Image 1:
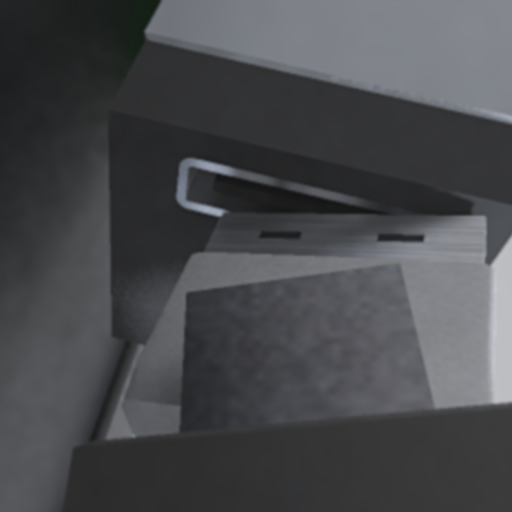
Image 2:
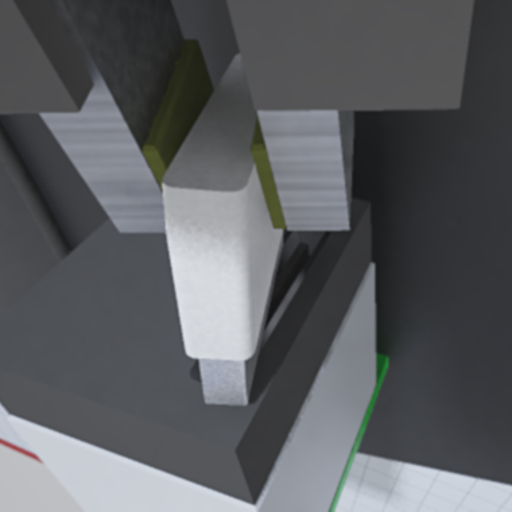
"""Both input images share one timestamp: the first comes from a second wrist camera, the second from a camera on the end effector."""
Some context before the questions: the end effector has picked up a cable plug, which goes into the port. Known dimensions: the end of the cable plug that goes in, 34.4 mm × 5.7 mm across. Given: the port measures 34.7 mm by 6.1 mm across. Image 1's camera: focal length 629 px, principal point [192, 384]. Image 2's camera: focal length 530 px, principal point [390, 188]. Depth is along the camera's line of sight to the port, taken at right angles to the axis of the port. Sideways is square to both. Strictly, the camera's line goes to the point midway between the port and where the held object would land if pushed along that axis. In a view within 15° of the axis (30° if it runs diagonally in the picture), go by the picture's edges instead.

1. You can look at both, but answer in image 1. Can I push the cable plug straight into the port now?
Not yet. Tilt the cable plug's rear end 4° to the right and 6° further from the camera, pivoting on its leading end. Roll it 18° clockwise, as seen from its rear end. Shift the cable plug 5.2 mm to the left and 1.3 mm nearer to the camera. Then slide it straight in.
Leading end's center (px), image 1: [345, 231]
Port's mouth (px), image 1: [309, 212]
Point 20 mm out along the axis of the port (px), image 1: [287, 322]
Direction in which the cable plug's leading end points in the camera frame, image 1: [0.31, -0.73, 0.61]
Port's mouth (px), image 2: [269, 292]
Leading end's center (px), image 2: [250, 310]
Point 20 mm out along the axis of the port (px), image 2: [252, 203]
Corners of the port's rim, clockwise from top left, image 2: [297, 224], [325, 231], [232, 384], [196, 372]
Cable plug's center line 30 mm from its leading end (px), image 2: [242, 154]
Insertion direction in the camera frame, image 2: [-0.01, 0.79, 0.62]
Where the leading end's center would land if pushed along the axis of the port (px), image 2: [251, 315]
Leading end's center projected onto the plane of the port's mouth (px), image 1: [346, 225]

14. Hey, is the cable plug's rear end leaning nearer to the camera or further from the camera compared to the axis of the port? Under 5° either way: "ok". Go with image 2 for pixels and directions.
ok

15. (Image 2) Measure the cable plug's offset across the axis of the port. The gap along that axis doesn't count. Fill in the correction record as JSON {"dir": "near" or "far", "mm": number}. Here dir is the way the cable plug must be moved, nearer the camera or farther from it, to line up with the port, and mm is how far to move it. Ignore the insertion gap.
{"dir": "far", "mm": 3.9}

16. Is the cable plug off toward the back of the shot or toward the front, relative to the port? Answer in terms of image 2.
Toward the front
